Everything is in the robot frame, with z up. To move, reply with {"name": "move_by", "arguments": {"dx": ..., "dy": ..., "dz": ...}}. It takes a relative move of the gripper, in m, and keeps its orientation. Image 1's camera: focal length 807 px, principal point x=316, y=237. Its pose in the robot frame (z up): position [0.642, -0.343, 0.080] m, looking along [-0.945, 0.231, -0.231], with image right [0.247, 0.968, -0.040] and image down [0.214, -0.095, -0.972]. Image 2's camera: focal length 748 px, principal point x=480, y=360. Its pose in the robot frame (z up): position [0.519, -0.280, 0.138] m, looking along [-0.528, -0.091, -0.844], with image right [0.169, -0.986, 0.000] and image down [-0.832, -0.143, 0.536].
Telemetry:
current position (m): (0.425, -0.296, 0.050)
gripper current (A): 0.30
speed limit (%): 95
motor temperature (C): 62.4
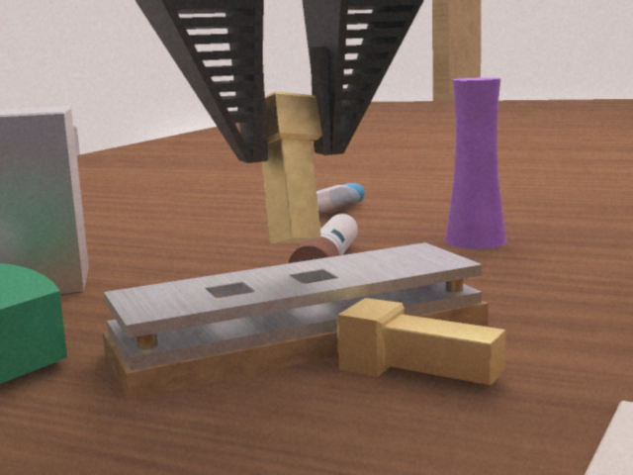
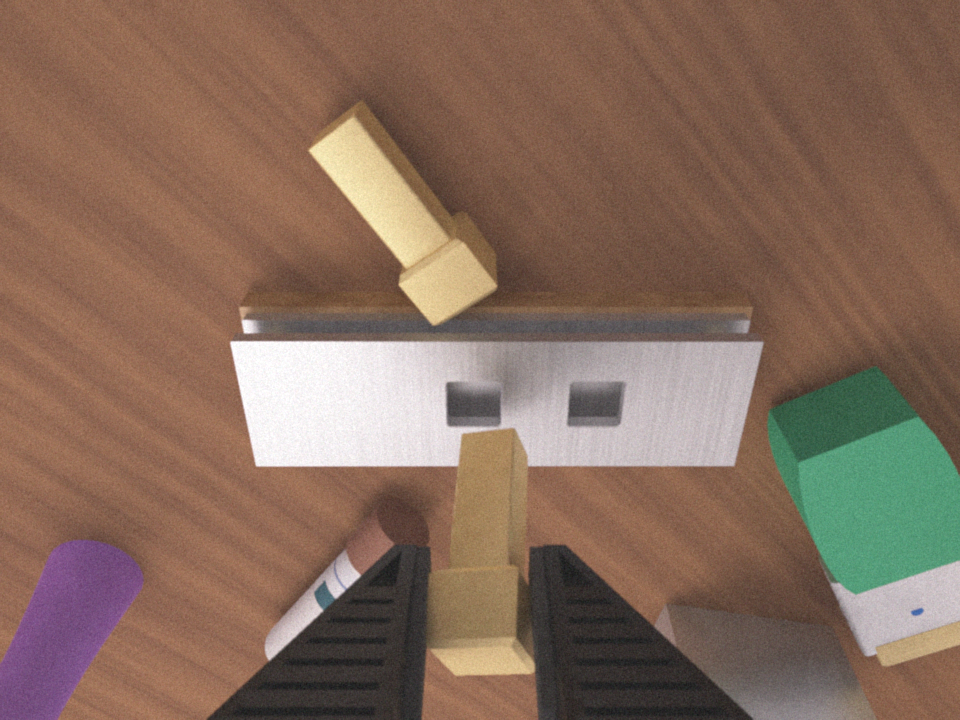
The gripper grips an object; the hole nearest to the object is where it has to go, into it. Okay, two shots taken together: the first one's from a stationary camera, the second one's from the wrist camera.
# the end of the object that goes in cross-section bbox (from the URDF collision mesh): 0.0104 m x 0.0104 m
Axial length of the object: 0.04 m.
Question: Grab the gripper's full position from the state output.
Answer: (0.425, -0.296, 0.050)
